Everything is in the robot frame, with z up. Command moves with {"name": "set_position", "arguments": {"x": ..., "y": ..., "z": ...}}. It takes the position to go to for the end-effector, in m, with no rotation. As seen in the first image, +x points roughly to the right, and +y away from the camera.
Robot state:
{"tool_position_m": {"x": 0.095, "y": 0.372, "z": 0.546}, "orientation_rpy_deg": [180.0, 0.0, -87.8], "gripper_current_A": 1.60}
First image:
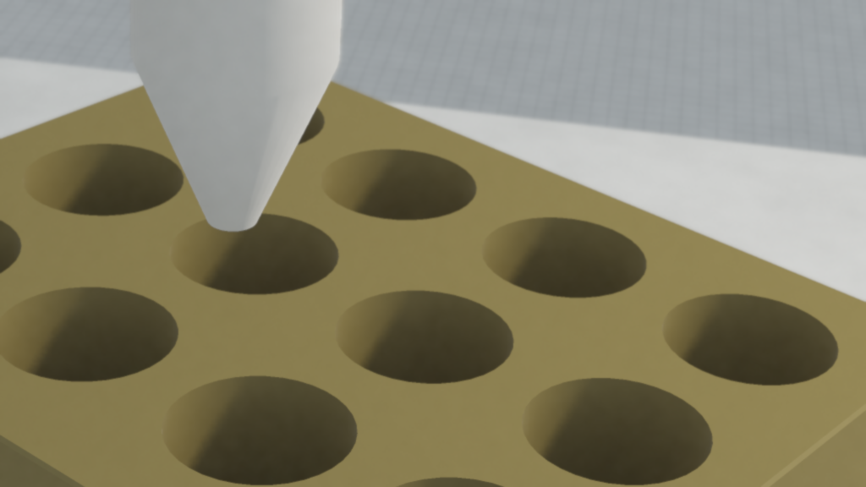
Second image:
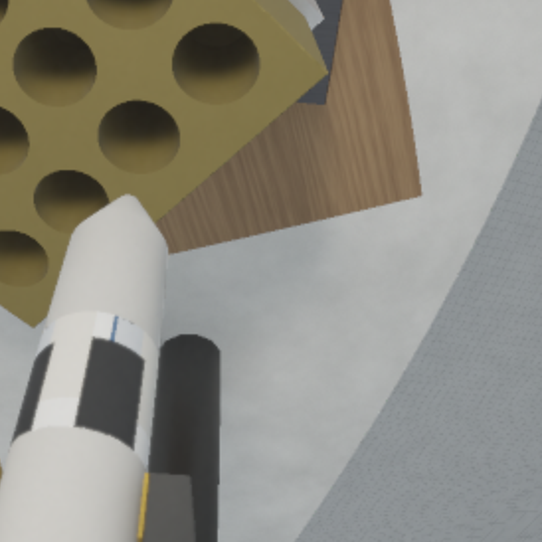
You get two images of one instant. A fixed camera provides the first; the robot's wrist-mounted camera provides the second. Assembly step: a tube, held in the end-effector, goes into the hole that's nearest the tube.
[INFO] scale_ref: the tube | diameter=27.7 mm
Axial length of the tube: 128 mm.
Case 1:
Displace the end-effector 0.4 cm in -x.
{"name": "set_position", "arguments": {"x": 0.091, "y": 0.372, "z": 0.546}}
